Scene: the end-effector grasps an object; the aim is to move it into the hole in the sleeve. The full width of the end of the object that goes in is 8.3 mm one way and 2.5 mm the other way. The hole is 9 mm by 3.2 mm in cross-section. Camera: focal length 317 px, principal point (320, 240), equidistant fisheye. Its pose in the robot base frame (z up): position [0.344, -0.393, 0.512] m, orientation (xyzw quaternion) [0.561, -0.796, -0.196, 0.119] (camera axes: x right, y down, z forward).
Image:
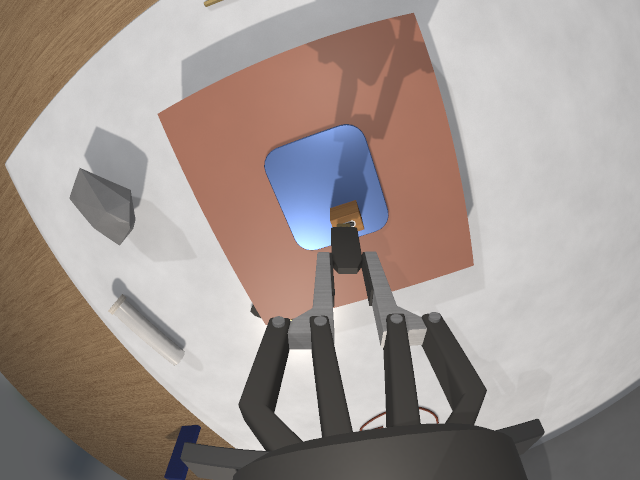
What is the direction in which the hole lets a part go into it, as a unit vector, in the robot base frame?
[0.00, 0.00, -1.00]
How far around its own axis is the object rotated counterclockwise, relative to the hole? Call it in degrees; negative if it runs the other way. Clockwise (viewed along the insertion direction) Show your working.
Across its leading end, its midline runs from (336, 225) to (350, 225)
Matched to the hole, that would run from (336, 227) to (349, 223)
So it's rolled about 20° clockwise
Final answer: -20
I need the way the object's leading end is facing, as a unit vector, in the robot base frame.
[0.11, -0.02, -0.99]
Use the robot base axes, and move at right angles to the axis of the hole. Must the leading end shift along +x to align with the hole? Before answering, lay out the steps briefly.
Move right ≈ 2.4 mm, along [-0.22, -0.98, 0.00]
Move farther from the camera ≈ 0.9 mm, along [-0.98, 0.22, 0.00]
x: 2.4 × -0.22 + 0.9 × -0.98 = -1.4 mm
Final answer: no
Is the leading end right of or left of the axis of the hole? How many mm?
2.4 mm left
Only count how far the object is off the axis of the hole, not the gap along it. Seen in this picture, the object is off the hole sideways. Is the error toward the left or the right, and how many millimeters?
Toward the left, 2.4 mm
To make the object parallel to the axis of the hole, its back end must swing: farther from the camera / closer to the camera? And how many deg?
7° closer
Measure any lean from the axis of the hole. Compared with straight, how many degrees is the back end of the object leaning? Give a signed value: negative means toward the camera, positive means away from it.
+7°
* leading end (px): (343, 225)
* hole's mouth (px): (347, 225)
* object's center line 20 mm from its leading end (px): (345, 243)
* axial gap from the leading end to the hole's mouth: 1.2 mm
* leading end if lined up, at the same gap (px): (347, 226)
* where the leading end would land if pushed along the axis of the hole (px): (343, 224)
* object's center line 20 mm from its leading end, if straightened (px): (344, 240)
